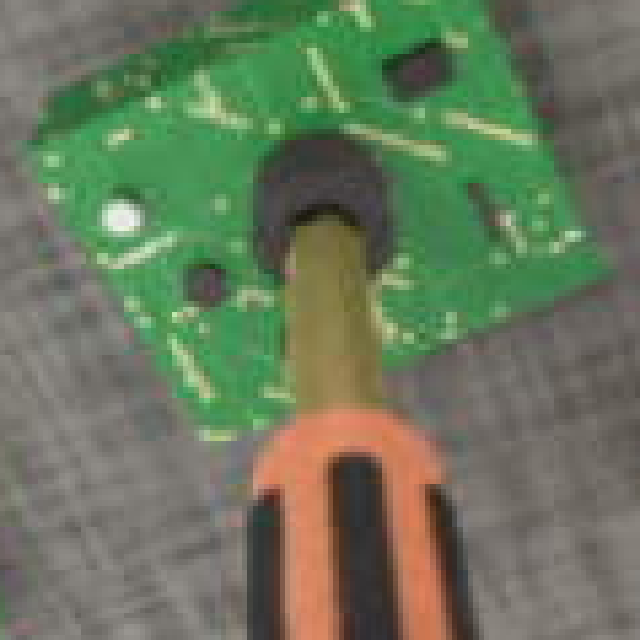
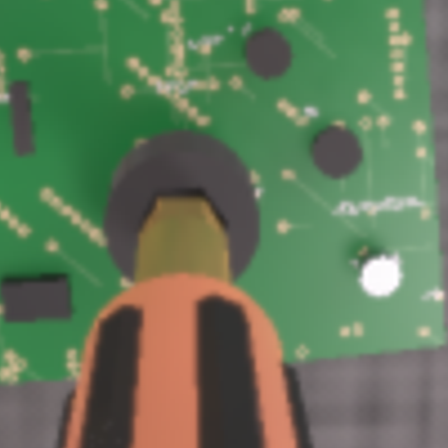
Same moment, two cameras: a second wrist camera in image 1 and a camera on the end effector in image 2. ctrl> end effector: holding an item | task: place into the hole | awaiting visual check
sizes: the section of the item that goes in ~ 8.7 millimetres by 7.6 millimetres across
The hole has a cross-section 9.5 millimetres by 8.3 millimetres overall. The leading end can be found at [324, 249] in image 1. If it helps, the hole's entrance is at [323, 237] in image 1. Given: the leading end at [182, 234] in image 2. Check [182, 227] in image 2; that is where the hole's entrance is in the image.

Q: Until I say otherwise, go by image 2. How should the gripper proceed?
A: Roll the item 5 degrees counterclockwise, as seen from its back end. Then push it straight in.

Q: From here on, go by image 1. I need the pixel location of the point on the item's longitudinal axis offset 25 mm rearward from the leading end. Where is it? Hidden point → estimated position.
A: [335, 373]

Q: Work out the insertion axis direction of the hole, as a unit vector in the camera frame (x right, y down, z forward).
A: [-0.08, -0.39, 0.92]

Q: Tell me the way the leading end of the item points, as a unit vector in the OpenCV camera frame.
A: [-0.08, -0.39, 0.92]

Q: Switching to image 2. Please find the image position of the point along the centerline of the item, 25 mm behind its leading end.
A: [182, 304]

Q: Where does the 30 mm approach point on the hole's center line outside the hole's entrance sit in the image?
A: [182, 311]

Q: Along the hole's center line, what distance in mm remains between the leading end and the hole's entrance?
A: 2.9 mm

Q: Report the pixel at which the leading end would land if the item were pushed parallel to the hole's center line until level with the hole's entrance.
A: [182, 227]

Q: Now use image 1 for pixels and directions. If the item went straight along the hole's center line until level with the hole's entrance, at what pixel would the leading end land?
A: [323, 237]
